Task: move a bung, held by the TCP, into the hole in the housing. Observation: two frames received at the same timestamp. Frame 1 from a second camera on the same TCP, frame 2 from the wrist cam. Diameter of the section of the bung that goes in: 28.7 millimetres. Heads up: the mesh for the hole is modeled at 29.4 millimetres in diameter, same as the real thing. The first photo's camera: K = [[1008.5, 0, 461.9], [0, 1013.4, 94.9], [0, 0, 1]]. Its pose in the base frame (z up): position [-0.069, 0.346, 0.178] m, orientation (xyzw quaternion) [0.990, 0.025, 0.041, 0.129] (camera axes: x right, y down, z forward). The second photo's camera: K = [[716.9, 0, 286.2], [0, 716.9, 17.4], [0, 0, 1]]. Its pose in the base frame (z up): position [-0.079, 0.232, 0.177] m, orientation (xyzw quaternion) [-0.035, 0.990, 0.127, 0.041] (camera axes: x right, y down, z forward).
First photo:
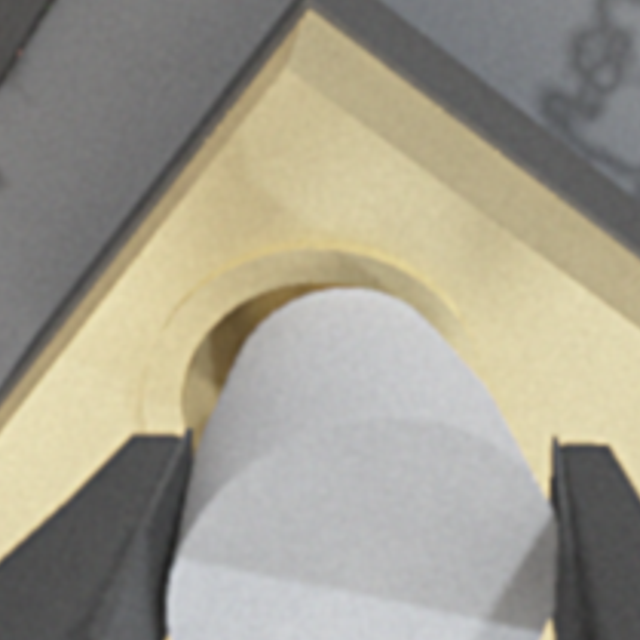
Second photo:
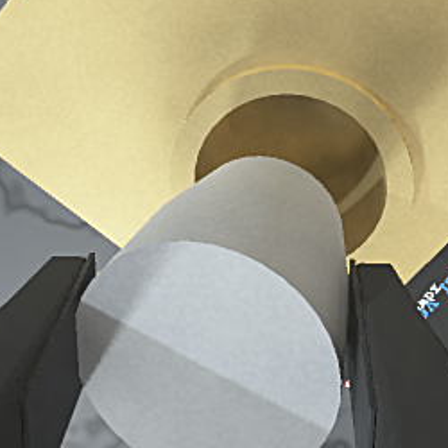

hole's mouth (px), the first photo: (316, 405)
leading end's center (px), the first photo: (341, 389)
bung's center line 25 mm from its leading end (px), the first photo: (366, 554)
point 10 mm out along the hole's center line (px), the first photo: (310, 460)
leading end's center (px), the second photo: (266, 227)
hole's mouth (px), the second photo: (289, 185)
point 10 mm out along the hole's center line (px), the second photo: (283, 219)
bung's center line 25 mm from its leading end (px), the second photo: (214, 340)
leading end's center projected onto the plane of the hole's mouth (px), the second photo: (269, 211)
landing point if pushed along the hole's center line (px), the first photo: (343, 366)

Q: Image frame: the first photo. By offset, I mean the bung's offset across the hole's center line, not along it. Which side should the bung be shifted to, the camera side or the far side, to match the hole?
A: The far side, 5.0 mm.

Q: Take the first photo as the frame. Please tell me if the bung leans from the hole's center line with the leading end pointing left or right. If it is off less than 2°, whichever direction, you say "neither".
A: left

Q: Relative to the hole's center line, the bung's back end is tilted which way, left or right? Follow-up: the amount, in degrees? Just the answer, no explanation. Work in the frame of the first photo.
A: right, 7°

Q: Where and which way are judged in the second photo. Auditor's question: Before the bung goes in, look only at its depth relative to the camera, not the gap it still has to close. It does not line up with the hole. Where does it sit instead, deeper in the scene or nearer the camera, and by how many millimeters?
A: Deeper in the scene, 5.1 mm

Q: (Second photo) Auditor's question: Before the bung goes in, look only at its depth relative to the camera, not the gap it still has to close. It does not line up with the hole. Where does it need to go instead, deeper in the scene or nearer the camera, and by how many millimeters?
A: Nearer the camera, 5.1 mm

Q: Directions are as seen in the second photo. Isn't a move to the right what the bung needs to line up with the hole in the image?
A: Yes
